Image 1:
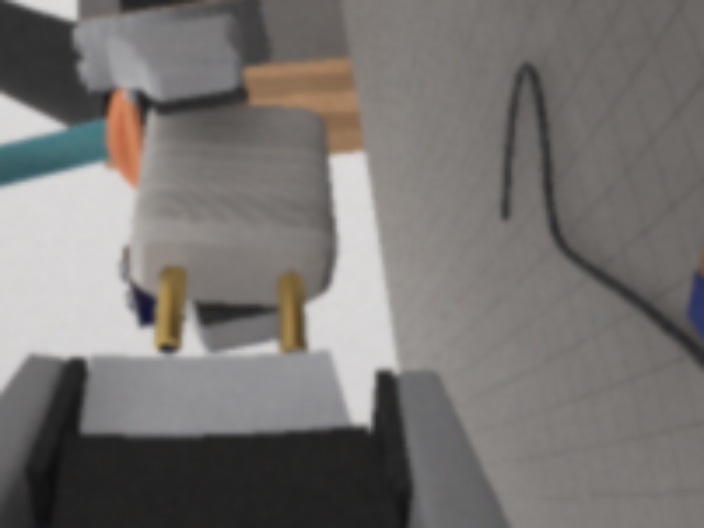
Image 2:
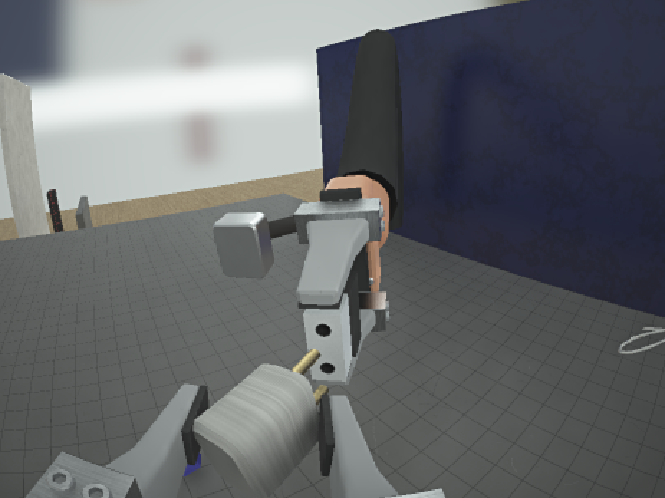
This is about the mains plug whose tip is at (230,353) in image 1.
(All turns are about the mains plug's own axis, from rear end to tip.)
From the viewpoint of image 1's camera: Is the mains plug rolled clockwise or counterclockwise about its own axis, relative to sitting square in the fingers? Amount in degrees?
16.9° clockwise

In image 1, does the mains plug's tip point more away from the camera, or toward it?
Toward

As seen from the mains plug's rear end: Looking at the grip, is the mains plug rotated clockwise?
No

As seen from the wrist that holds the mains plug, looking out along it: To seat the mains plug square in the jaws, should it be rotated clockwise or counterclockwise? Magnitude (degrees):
16.9° clockwise
